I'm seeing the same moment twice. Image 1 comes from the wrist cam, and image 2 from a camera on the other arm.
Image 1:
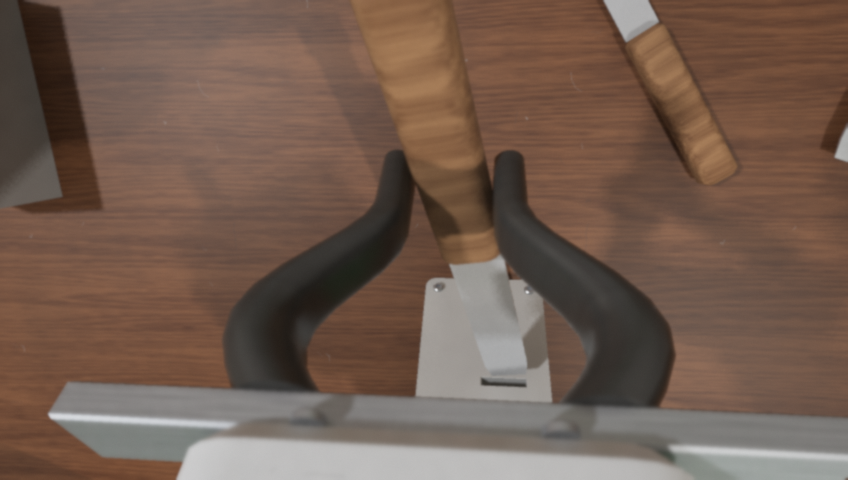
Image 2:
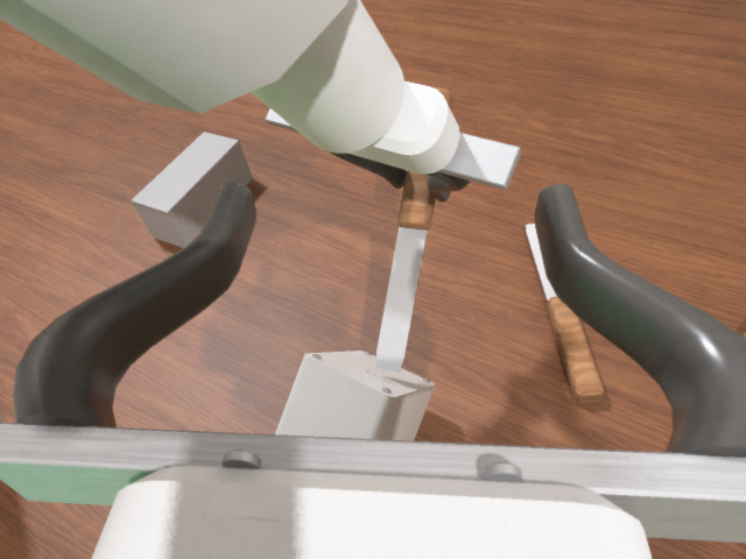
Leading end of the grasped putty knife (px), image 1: (508, 374)
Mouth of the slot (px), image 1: (503, 381)
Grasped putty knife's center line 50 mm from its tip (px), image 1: (487, 298)
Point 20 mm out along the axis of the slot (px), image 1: (507, 356)
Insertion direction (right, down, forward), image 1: [0.05, 0.67, 0.74]
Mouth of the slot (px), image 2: (381, 377)
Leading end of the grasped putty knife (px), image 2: (387, 369)
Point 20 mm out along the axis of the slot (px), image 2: (395, 341)
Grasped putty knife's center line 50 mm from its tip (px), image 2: (405, 273)
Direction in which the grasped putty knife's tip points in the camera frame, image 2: [-0.18, 0.98, -0.05]
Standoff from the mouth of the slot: 4.9 mm
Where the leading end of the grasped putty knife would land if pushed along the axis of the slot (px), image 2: (384, 378)
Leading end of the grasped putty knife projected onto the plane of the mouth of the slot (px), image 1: (508, 380)

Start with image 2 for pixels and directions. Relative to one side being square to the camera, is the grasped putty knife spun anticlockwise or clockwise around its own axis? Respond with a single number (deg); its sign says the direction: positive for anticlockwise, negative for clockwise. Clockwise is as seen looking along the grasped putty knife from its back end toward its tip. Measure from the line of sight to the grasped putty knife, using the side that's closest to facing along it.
-19

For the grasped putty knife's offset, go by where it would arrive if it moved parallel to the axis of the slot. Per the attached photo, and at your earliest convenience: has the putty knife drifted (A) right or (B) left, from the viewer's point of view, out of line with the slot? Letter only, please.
A

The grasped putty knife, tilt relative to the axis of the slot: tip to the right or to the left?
Right

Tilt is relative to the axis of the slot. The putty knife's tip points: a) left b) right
b

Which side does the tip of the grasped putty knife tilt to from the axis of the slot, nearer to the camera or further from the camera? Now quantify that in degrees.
Nearer, 3 degrees

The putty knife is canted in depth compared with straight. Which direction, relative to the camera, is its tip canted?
Toward the camera
